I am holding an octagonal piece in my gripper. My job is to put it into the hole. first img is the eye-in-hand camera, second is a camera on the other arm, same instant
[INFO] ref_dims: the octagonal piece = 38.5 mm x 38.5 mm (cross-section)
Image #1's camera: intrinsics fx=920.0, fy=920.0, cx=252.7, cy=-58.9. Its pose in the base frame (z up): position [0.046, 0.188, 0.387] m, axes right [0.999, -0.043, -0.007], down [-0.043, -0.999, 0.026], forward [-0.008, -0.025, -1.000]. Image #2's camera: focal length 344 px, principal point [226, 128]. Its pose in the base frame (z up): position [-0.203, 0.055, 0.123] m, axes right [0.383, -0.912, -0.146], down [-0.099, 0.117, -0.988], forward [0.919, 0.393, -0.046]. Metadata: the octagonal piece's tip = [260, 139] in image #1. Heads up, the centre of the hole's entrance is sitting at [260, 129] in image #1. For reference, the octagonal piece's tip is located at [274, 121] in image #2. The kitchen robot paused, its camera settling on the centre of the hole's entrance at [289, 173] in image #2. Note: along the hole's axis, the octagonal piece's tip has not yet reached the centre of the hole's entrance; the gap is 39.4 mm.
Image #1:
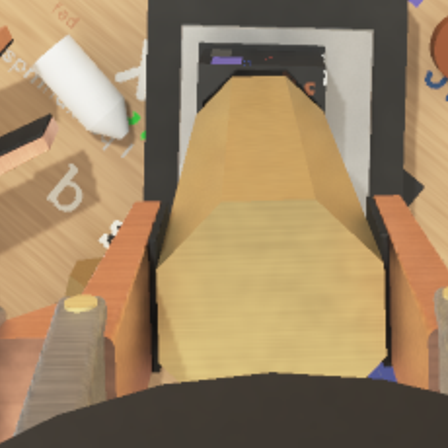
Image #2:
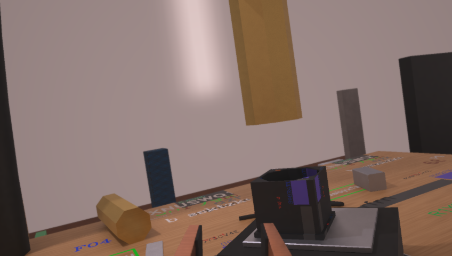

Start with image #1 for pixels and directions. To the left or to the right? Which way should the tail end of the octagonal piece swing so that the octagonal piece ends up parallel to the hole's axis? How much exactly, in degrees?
Left, 1°

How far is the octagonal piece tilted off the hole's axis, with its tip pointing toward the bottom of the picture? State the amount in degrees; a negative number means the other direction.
0

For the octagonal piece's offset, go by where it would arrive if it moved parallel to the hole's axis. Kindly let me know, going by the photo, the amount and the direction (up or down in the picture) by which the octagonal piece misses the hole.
Up, 5.9 mm

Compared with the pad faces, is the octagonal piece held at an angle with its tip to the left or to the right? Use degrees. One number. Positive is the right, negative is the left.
-1
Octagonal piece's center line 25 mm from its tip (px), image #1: [261, 161]
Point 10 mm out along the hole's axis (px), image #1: [260, 136]
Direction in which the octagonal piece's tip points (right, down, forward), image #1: [-0.01, -0.03, 1.00]
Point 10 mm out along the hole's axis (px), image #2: [287, 160]
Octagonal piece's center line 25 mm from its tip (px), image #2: [269, 87]
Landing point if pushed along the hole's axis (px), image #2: [281, 174]
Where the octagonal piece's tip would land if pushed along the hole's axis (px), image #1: [260, 112]

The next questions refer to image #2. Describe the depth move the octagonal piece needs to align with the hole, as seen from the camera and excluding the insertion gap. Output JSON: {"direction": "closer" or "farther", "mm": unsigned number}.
{"direction": "closer", "mm": 1.7}
